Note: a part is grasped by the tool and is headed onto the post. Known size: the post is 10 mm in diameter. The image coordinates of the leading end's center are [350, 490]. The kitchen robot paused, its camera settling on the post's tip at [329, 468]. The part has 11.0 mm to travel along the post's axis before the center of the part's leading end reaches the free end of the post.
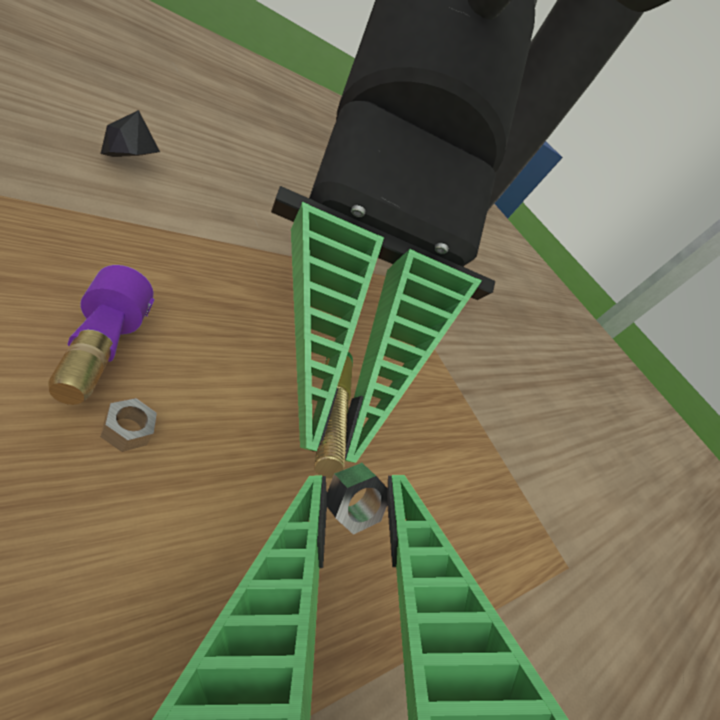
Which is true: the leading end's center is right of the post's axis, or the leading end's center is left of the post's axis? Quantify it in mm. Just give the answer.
right, 7 mm
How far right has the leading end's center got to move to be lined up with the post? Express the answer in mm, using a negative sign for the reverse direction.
-7
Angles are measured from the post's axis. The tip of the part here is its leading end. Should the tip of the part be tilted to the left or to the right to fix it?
The tip should be tilted to the right.
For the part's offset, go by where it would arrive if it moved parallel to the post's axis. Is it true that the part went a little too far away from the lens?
No
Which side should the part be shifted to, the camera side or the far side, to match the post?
The far side, 3 mm.
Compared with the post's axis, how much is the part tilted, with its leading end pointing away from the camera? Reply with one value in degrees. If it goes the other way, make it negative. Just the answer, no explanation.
16
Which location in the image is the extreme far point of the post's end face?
[328, 479]
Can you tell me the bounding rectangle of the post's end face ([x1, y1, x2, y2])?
[314, 457, 344, 479]
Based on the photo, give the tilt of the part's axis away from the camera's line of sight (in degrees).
42 degrees
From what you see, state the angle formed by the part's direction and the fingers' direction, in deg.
31 degrees
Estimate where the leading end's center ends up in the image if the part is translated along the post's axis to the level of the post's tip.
[351, 463]
